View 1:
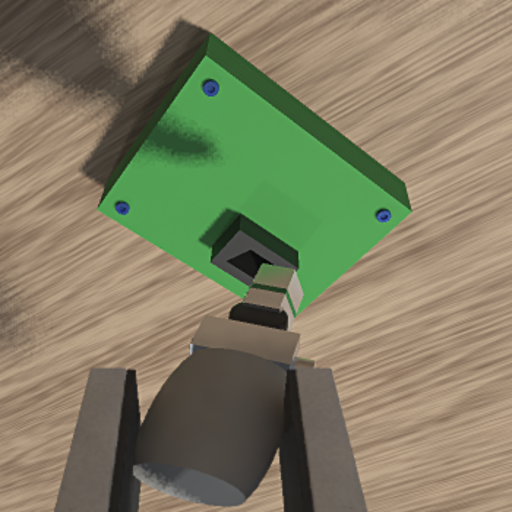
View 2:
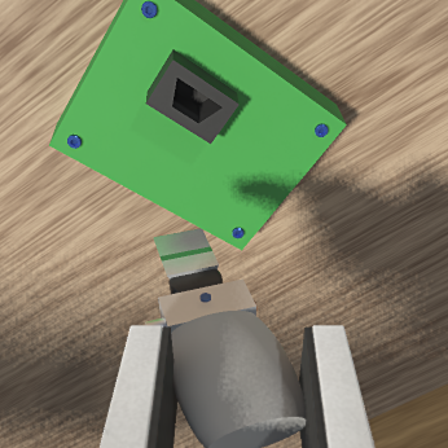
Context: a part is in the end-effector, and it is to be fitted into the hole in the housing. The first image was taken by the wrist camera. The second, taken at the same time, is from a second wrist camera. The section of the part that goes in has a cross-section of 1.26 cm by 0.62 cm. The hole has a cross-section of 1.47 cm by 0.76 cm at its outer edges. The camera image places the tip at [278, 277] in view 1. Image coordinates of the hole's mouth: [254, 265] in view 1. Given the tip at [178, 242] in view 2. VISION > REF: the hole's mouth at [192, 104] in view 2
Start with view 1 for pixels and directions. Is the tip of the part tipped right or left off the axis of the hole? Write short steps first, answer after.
Tip at [278, 277]
50 mm back along its center line: [210, 433]
If it were straight, that would be at [276, 453]
The difference has a component of 66.8 px left
At about 5.72 px/mm, that's 66.8 / 5.72 = 11.7 mm
Its tail end leans asin(11.7 / 50) = 14° that way, so its tip points right
=> Right

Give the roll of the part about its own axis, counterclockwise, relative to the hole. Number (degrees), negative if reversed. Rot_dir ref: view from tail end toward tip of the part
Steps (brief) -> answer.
Across its tip, its midline runs from [253, 272] to [302, 281]
Matched to the hole, that would run from [259, 261] to [296, 292]
So it's rolled about 36° counterclockwise
=> +36

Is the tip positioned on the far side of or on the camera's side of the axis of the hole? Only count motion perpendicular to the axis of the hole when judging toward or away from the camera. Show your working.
View 1: tip at [278, 277], hole at [254, 265]
View 2: tip at [178, 242], hole at [192, 104]
Let g be the gap along the axis, d the offset away from view 1's camera, and s the offset to the right in view 1
s ≈ 6.1 mm
In view 1 it looks 2.3 mm out along the axis: 0.6 g + 0.8 d - 0.02 s = 2.3
In view 2 it looks 33.2 mm out along the axis: 0.37 g - 0.93 d + 0.03 s = 33.2
Solving: g = 33.6 mm, d = -22.1 mm
=> Camera's side

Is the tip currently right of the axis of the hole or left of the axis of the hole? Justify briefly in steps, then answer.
Tip at [278, 277], hole at [254, 265]
Gap along the axis ≈ 33.5 mm
Pushed straight in, it lands at [278, 198]
Its miss has a component of 22.1 px right
Scale that way ≈ 3.65 px/mm
Offset = 22.1 / 3.65 = 6.1 mm
=> Right

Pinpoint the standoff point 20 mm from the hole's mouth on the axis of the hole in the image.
[252, 311]

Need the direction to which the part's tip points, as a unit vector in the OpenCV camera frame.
[0.29, -0.62, 0.72]

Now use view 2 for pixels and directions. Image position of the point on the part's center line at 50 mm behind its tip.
[238, 388]

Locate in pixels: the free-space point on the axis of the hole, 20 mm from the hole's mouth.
[194, 135]

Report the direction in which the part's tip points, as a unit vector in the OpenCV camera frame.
[-0.32, -0.66, 0.68]

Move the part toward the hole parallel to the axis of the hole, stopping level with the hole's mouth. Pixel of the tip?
[178, 178]

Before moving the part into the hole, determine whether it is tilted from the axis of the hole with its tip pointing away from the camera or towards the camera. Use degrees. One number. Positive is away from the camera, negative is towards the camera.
-3

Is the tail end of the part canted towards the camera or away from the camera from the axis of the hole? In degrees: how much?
Away, 3 deg
